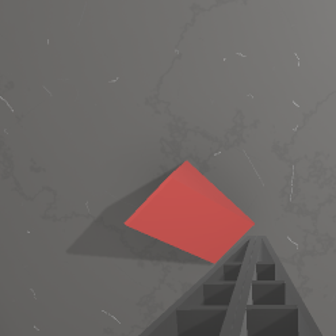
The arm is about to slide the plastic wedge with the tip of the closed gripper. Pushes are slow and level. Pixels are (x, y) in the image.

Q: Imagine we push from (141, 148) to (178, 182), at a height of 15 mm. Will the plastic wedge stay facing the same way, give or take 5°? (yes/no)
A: no
